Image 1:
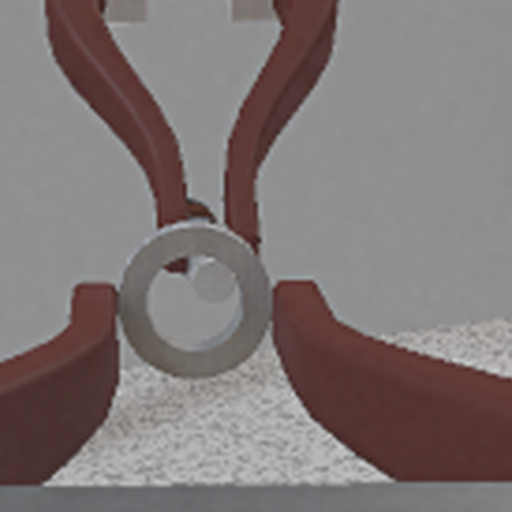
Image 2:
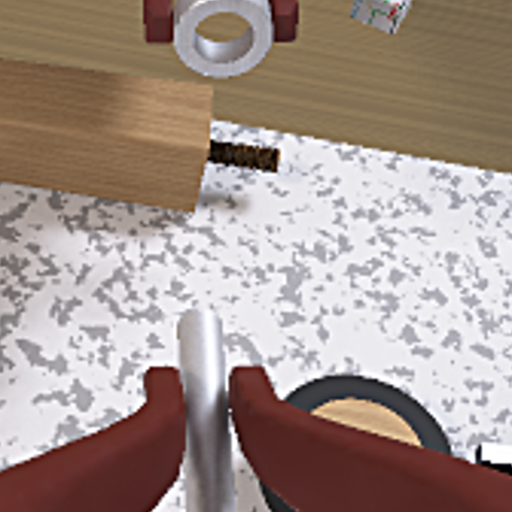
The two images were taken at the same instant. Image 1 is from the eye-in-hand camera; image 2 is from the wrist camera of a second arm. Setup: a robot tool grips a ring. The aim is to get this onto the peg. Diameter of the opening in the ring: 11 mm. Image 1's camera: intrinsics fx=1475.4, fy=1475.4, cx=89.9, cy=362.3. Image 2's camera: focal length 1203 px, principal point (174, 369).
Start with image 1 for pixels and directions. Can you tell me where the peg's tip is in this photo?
(215, 282)
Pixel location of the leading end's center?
(192, 296)
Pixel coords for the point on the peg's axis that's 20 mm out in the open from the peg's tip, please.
(224, 300)
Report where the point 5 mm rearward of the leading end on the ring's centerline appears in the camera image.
(194, 302)
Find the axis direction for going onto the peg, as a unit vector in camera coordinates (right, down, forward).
[0.02, -0.19, 0.98]
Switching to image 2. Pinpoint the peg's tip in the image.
(199, 325)
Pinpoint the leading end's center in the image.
(223, 38)
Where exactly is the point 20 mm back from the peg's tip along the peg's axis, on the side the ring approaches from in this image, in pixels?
(194, 230)
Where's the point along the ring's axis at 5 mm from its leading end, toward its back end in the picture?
(221, 21)
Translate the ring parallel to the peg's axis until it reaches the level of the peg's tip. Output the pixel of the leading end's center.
(247, 295)
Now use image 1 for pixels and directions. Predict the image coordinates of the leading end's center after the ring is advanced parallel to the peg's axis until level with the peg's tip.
(172, 241)
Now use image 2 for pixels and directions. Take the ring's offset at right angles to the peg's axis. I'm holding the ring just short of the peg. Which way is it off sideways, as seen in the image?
Right.
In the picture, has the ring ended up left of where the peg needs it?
No
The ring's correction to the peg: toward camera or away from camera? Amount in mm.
Away from camera, 5.9 mm.
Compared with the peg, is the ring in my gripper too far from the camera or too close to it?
It's too close to the camera.
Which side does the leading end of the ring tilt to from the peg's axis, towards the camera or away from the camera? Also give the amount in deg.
0°
